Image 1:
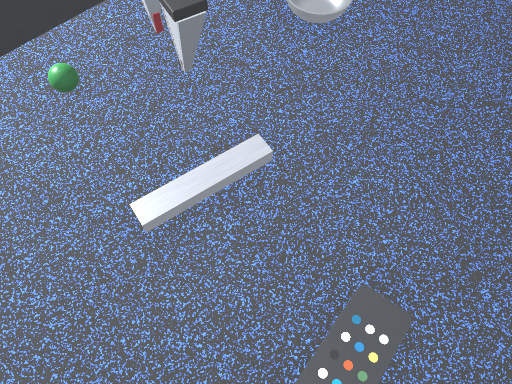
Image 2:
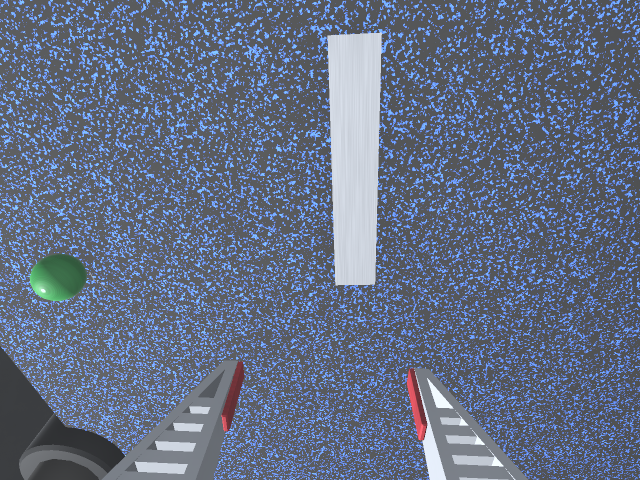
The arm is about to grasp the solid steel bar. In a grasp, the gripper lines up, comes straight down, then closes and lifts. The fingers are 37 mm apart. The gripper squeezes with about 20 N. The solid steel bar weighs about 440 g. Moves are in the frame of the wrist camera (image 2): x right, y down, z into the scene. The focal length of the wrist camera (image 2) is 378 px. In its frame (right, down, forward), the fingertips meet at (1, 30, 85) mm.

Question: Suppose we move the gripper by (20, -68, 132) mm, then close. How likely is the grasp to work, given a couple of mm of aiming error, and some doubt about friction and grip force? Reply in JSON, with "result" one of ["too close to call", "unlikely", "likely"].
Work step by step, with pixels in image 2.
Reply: Open fingertips: (325, 172) and (389, 174)
Their height above the table: 7 mm
Way in: clear.
The fingers overlap it by 8 mm from their tips.
Width at the pads: 25 mm
Once gripped, the pads press on it head-on.
Weight: about 440 g
Center of mass: (354, 174), 1 mm horizontally from the middle of where it's gripped
The pads can hold that.
Answer: {"result": "likely"}
